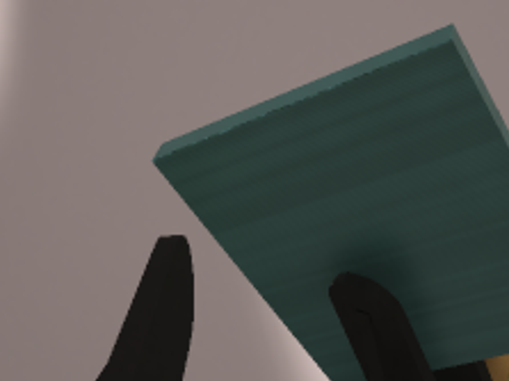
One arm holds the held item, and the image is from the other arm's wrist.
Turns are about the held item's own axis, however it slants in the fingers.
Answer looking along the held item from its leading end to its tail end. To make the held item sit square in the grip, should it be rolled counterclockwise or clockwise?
Clockwise

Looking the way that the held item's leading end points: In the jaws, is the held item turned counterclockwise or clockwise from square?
Clockwise

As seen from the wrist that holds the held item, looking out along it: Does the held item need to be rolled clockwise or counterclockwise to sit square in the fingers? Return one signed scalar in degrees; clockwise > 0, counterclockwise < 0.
-25

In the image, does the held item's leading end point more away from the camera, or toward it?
Toward

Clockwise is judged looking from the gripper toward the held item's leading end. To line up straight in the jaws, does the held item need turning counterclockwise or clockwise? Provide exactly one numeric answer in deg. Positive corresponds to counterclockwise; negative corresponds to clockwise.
25
